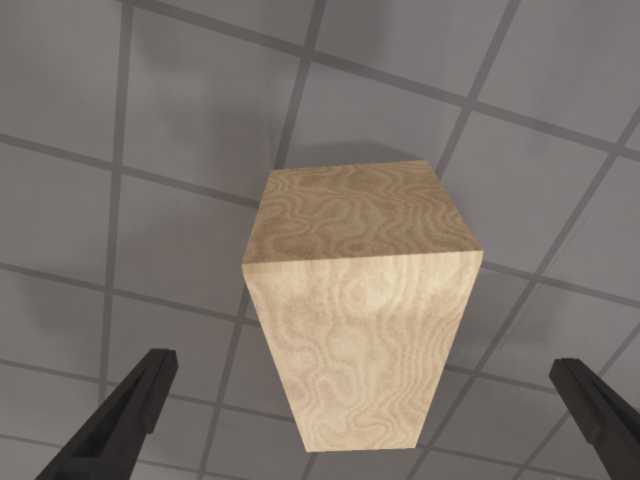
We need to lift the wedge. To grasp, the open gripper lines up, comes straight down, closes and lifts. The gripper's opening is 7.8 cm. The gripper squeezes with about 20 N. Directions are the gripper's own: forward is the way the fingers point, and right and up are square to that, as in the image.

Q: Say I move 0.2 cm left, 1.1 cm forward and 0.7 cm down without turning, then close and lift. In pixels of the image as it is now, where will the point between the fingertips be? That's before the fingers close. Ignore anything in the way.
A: [348, 351]

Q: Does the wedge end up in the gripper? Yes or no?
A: Yes
